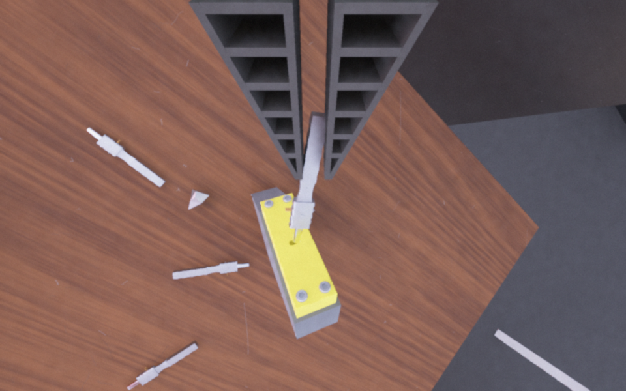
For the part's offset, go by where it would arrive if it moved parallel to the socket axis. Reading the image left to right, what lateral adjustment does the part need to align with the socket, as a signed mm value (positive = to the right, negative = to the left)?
-2 mm
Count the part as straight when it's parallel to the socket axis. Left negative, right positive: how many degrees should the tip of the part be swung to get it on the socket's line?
11°
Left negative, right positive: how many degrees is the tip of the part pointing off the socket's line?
-11°
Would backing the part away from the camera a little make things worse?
No
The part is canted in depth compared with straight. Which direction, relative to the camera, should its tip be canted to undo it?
Away from the camera
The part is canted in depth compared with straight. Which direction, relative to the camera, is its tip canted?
Toward the camera
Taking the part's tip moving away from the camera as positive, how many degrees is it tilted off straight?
-11°
